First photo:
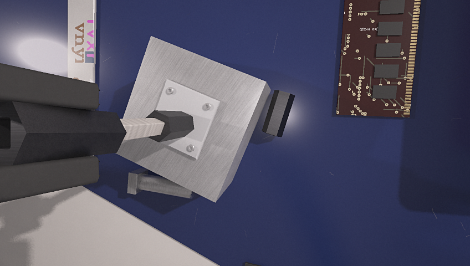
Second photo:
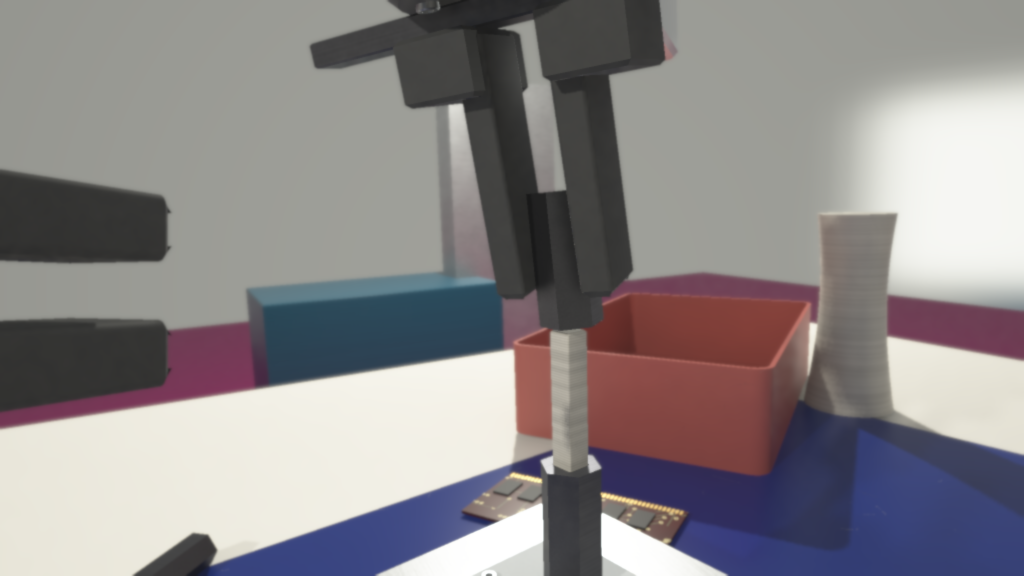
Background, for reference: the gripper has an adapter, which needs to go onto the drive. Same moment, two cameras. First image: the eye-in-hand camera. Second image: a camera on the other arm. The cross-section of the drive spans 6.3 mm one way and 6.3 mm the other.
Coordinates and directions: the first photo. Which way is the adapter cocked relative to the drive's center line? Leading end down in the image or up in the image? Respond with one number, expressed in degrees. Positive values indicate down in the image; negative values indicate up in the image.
4.1

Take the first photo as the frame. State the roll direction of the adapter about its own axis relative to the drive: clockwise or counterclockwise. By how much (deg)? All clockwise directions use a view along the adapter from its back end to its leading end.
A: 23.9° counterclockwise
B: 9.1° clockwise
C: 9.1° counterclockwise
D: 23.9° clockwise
A

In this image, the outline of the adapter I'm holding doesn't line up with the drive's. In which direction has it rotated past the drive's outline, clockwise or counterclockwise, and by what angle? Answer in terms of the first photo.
Counterclockwise, 23.9°.

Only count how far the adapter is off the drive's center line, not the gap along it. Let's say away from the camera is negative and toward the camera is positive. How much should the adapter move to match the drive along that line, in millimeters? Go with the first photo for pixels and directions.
-1.2 mm

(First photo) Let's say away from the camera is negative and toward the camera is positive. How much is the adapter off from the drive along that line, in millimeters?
+1.2 mm

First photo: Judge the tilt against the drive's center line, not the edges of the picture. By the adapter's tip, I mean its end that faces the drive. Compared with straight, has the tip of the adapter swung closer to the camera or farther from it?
closer

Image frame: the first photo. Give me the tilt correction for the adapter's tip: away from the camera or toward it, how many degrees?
Away from the camera, 1.9°
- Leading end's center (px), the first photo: [107, 132]
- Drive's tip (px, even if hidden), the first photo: [106, 131]
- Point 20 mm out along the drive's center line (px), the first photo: [53, 136]
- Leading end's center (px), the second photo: [572, 323]
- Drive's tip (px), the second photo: [568, 329]
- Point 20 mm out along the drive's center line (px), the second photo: [566, 245]
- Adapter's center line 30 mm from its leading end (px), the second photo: [559, 197]
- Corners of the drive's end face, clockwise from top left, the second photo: [552, 330], [568, 326], [584, 329], [568, 333]
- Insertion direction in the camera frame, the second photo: [0.03, 0.99, 0.14]
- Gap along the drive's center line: 1.3 mm
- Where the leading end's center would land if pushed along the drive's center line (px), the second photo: [572, 329]
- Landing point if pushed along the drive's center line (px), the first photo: [110, 132]
